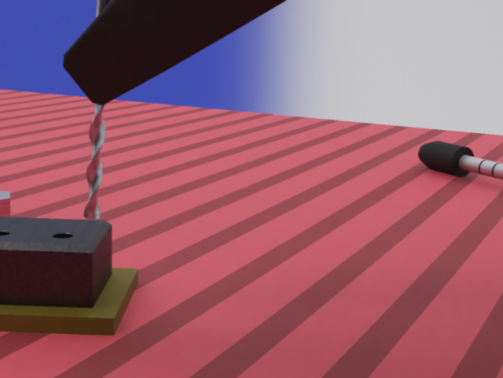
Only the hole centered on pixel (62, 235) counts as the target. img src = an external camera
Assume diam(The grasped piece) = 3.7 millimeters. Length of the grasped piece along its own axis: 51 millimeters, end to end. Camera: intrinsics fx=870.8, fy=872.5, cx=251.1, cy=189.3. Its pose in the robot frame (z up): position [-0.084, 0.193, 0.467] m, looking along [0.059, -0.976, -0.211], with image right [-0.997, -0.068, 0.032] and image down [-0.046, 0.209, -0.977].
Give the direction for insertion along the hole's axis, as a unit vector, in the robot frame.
[0.00, 0.00, -1.00]
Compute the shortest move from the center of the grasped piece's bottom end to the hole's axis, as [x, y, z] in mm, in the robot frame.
[6.4, 0.7, 0.0]
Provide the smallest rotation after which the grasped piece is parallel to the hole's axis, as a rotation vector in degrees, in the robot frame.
[-2, 4, 0]
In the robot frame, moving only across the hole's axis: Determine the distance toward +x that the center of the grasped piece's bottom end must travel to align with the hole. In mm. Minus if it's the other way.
6
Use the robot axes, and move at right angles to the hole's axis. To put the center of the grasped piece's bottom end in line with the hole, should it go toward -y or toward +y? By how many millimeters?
1 mm +y
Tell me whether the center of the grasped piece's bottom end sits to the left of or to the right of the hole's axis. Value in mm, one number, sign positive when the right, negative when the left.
6
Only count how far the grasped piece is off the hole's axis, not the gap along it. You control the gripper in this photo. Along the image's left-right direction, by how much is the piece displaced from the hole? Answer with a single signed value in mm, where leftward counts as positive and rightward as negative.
-6 mm
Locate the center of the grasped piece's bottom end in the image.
(91, 217)
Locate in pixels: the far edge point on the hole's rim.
(63, 232)
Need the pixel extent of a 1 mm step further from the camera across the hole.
1.2
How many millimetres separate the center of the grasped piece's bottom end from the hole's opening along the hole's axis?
4 mm
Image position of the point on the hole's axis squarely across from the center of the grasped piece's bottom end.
(62, 217)
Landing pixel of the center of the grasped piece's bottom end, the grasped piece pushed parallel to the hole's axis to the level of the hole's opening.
(91, 235)
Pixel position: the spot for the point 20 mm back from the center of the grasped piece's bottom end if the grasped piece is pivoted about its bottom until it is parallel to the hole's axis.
(91, 129)
